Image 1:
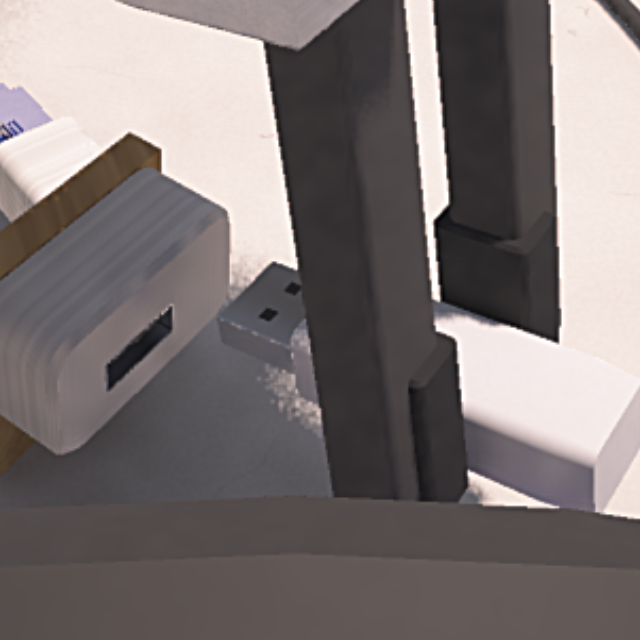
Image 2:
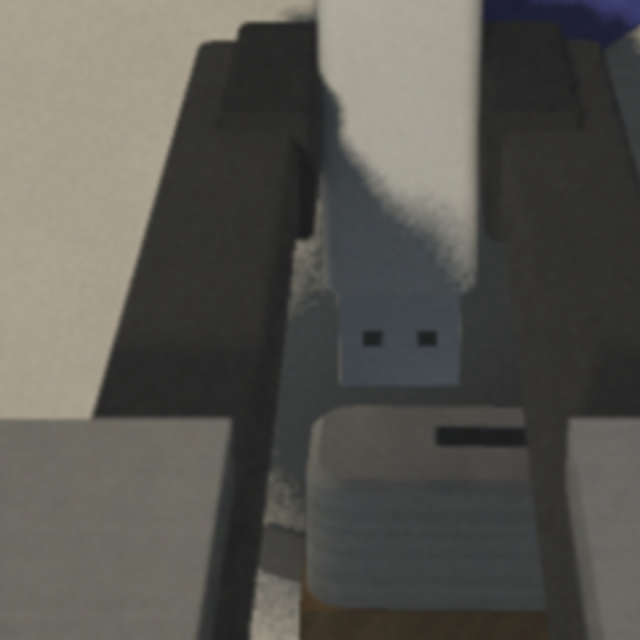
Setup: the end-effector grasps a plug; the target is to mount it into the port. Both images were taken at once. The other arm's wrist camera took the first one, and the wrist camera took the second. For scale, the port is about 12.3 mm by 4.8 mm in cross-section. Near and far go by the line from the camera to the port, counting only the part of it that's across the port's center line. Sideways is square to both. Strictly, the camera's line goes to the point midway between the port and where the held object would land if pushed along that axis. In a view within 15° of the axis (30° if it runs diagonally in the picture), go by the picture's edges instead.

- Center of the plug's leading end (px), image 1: (247,301)
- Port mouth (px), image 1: (140,346)
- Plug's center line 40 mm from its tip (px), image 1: (535,415)
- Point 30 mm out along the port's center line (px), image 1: (336,471)
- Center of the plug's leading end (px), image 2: (399,375)
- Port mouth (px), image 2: (496,437)
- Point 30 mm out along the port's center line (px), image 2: (503,158)
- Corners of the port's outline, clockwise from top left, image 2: (436,427), (552,428), (556,447), (437,445)
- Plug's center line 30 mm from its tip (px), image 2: (399,100)
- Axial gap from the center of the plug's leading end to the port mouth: 0.90 cm
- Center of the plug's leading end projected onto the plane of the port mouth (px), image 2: (398,459)
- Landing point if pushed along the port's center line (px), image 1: (191,268)
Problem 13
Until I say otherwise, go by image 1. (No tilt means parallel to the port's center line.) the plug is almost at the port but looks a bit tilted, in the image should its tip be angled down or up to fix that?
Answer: its tip should be angled up.
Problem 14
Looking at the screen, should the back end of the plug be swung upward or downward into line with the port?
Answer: downward
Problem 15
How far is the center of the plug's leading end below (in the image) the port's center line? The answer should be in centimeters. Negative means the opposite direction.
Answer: -1.16
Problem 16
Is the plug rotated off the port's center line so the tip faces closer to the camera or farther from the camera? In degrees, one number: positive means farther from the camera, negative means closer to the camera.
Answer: 9
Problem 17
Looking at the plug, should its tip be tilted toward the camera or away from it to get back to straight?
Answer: toward
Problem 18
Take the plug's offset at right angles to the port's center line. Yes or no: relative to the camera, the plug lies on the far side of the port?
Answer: Yes
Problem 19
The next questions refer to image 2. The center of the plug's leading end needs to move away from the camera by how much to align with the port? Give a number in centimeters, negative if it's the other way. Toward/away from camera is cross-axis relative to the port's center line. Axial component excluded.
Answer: 0.61
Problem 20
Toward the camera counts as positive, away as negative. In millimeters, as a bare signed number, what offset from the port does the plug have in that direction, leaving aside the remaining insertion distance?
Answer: 6.1
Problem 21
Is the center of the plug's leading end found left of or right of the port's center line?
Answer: Left
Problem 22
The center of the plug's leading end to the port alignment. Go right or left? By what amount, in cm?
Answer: Right, 0.99 cm
